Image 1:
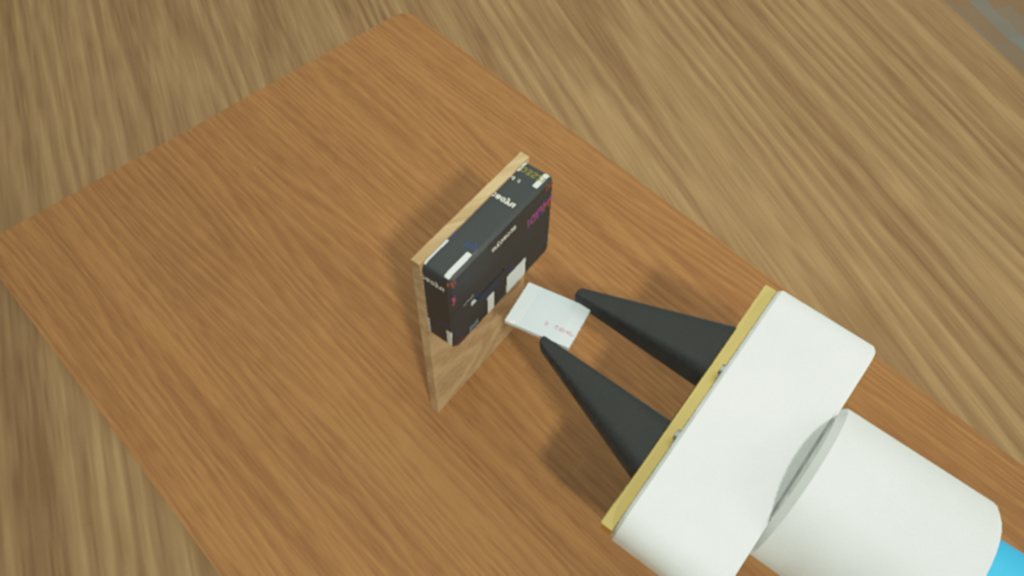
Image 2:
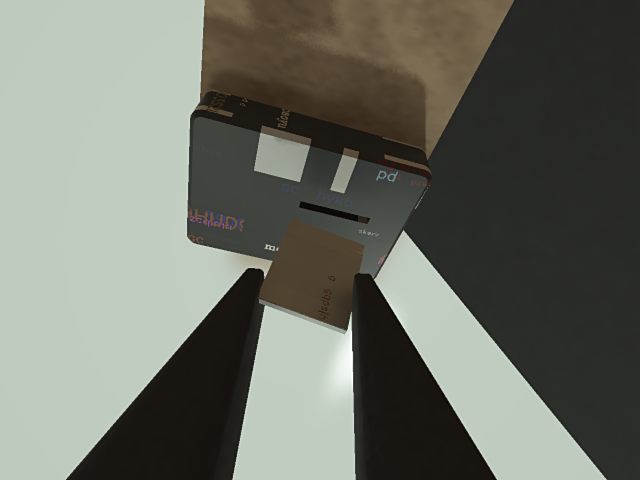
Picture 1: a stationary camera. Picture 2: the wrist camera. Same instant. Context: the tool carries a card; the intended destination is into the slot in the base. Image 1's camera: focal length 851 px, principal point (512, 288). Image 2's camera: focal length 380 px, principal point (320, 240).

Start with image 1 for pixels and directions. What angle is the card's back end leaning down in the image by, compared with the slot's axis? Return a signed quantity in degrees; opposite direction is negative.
-9
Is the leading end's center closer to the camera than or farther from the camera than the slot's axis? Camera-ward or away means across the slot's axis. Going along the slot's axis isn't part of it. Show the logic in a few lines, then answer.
Image 1: leading end at (516, 302), slot at (488, 286)
Image 2: leading end at (327, 233), slot at (334, 212)
Let g be the gap along the axis, d the offset away from image 1's camera, and s the offset downward in image 1
s ≈ -0.9 mm
In image 1 it looks 15.0 mm out along the axis: 0.94 g + 0.35 d = 15.0
In image 2 it looks 6.5 mm out along the axis: 0.64 g - 0.75 d - 0.19 s = 6.5
Solving: g = 14.5 mm, d = 3.9 mm
Answer: farther
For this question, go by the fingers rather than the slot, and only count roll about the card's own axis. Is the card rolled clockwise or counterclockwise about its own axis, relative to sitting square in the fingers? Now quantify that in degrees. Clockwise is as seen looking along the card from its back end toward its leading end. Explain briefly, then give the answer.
Across its leading end, its midline runs from (504, 321) to (528, 283)
Square in the fingers, that would run from (505, 324) to (528, 280)
So it's rolled about 15° clockwise
Answer: 15 degrees clockwise
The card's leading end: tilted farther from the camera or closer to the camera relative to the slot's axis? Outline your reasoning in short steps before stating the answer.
If it were straight, the card would be seen about 71° from end-on
It's seen about 75° from end-on
Its back end leans 75 - 71 = 4° farther from the camera, so its leading end points closer to the camera
Answer: closer
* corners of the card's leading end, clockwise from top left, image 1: (528, 282), (528, 284), (504, 322), (504, 319)
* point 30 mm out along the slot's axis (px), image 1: (540, 319)
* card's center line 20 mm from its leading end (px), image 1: (555, 318)
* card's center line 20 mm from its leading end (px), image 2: (312, 281)
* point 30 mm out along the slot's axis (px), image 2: (331, 279)
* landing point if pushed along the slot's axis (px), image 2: (329, 204)
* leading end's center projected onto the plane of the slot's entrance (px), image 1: (491, 286)
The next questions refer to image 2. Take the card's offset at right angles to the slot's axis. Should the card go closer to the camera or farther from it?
Farther
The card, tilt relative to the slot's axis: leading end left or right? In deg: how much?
9 degrees right
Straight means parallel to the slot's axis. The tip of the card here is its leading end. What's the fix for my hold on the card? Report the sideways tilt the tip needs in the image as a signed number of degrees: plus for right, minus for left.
-9°
